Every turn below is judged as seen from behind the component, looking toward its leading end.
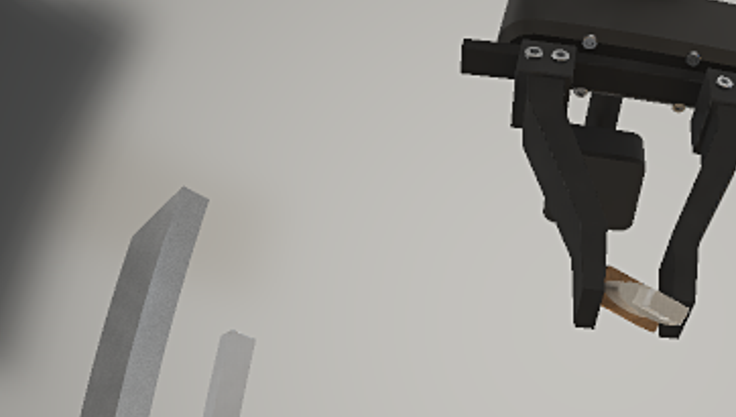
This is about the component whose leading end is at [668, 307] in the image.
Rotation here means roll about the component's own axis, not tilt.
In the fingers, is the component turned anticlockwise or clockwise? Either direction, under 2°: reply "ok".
anticlockwise
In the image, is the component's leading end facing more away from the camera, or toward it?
toward
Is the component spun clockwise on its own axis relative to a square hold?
no
